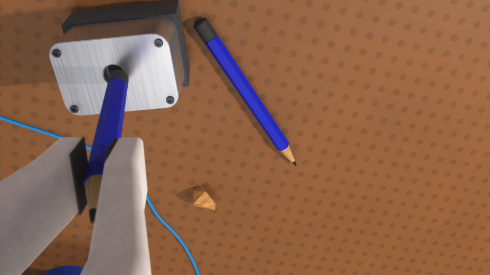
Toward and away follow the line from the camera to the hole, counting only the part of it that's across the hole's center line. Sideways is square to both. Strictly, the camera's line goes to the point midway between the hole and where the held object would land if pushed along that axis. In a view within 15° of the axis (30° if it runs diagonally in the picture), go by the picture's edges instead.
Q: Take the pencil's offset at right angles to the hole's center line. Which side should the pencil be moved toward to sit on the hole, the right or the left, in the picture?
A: left
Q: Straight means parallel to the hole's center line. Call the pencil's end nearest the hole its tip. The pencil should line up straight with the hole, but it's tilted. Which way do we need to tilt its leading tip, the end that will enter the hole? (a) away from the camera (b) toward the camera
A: b
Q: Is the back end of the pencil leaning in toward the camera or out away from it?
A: toward
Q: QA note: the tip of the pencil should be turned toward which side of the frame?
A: Right
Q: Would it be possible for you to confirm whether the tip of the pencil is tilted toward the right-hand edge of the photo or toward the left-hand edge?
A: It is tilted toward the left-hand edge.
